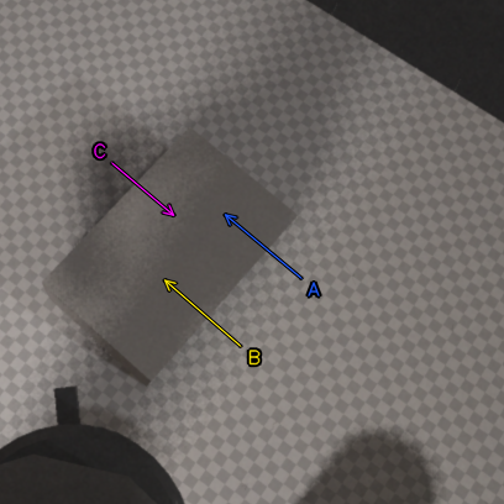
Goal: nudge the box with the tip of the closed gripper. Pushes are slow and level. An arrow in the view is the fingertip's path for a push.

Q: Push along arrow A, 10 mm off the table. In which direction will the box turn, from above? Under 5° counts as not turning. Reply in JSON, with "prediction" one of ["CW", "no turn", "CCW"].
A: {"prediction": "CCW"}
